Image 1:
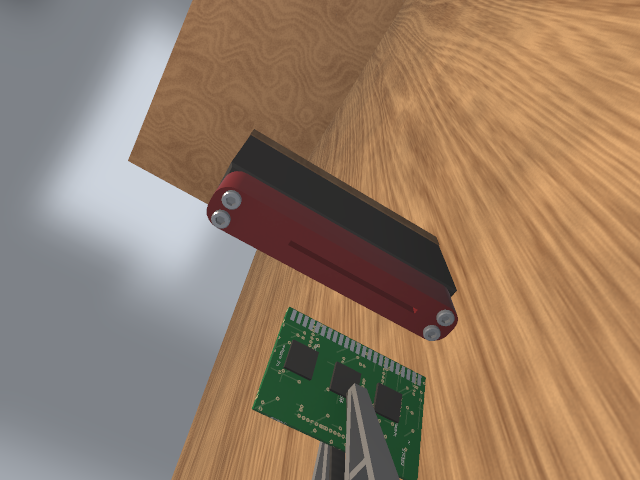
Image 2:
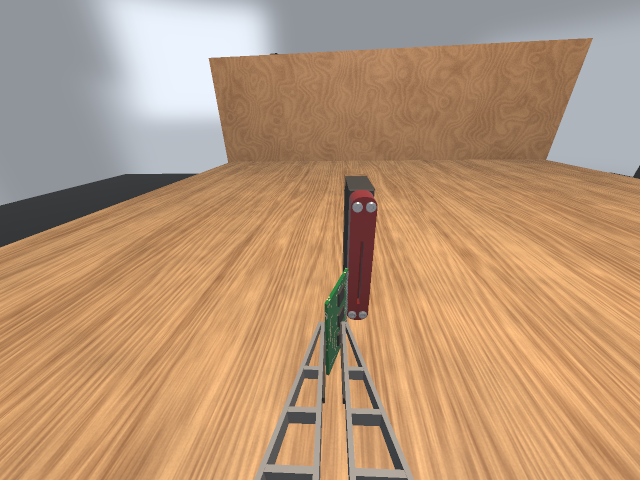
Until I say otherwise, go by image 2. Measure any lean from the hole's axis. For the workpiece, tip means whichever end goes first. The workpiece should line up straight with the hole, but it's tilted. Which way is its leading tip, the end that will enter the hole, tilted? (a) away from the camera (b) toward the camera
a
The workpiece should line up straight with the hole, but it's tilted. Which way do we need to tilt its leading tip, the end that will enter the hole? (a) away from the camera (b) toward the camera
b
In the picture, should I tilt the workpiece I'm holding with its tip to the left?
Yes
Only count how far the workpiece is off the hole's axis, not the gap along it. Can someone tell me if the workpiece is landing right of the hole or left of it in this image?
It's landing left of it.
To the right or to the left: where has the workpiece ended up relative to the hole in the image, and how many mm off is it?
To the left, 10.5 mm
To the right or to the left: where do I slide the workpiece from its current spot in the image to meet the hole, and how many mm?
To the right, 10.5 mm
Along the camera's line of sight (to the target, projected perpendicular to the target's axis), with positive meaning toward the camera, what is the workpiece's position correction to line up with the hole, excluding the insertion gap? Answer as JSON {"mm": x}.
{"mm": 5.6}
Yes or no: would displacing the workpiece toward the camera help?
Yes
